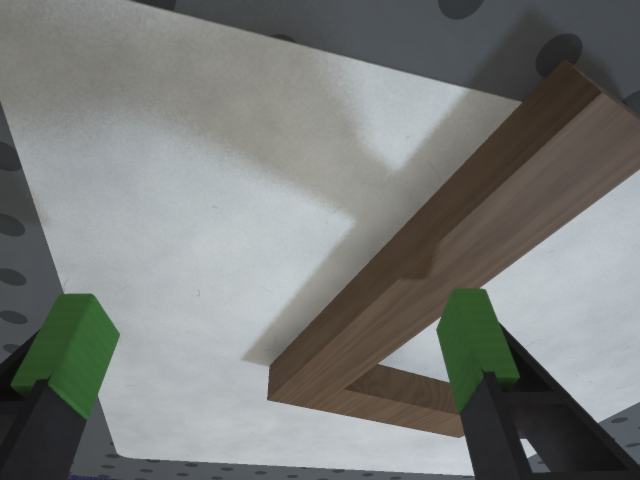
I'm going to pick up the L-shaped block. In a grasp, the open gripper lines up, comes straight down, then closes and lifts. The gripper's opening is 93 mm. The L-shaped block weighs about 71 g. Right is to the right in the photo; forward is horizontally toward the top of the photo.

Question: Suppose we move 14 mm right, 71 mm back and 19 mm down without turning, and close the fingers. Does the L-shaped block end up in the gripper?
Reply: Yes

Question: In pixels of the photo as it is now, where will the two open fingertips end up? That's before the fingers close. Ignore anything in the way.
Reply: [217, 369] and [428, 365]

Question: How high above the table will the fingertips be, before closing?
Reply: 12 mm

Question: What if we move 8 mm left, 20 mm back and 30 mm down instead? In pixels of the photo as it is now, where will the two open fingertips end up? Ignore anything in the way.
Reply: [136, 278] and [389, 275]

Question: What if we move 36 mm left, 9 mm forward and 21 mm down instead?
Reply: [1, 239] and [313, 236]
